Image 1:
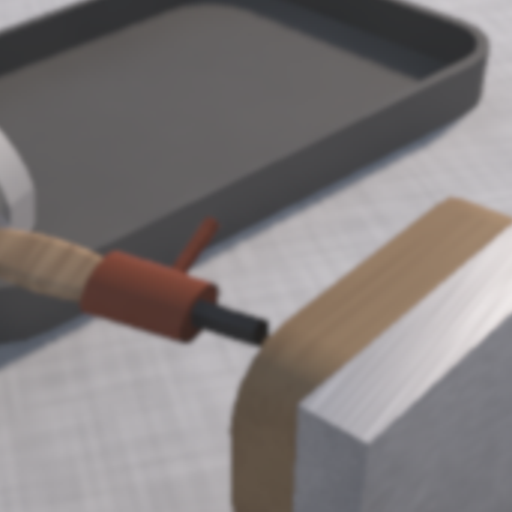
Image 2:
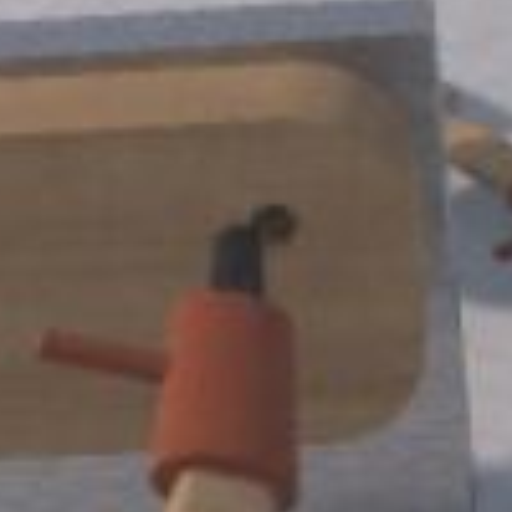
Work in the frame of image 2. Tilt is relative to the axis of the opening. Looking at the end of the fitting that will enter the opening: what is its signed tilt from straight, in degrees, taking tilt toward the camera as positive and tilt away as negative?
6.6°
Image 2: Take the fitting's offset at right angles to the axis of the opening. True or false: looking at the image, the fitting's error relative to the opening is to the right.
False
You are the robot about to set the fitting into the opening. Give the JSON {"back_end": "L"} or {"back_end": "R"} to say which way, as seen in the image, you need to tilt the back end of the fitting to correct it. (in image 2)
{"back_end": "L"}
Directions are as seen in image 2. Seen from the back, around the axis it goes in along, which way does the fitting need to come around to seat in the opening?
Counterclockwise
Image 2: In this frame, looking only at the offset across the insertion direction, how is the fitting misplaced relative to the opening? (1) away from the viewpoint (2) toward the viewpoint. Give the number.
2
